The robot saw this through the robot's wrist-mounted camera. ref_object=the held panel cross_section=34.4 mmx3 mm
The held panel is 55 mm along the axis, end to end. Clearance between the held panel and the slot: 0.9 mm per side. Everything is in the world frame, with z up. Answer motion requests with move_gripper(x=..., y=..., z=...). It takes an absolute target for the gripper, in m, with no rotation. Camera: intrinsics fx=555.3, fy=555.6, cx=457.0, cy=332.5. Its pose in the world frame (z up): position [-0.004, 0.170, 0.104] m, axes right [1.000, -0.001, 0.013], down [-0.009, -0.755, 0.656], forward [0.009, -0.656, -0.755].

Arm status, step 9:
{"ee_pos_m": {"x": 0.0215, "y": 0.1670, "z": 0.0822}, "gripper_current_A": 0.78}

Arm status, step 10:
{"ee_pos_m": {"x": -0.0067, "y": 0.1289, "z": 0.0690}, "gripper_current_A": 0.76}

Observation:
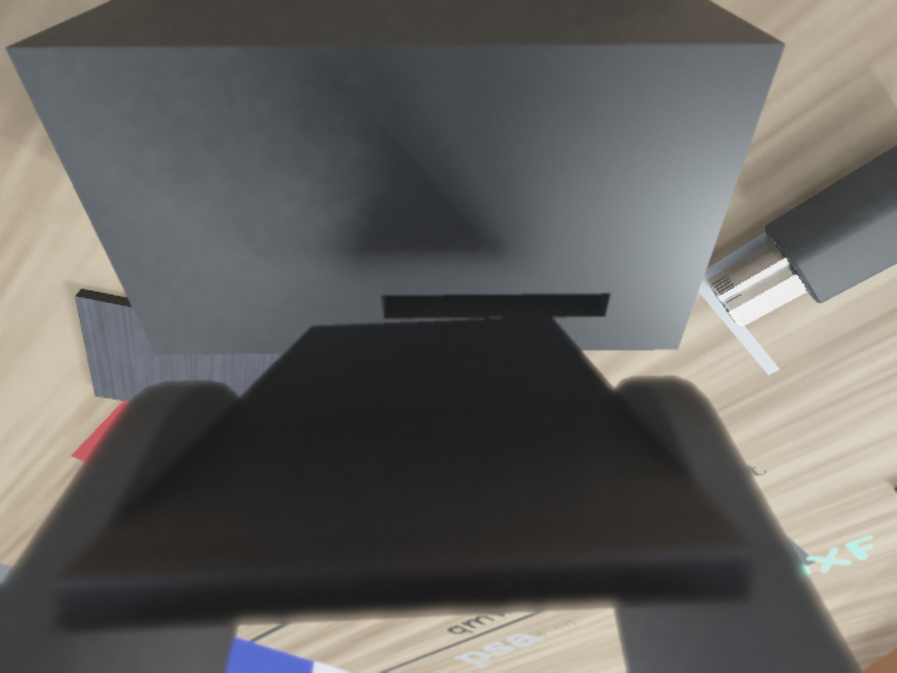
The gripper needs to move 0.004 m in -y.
move_gripper(x=-0.0067, y=0.1249, z=0.0690)
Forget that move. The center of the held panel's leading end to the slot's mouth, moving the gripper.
move_gripper(x=0.0031, y=0.1261, z=0.0600)
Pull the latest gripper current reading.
0.76 A
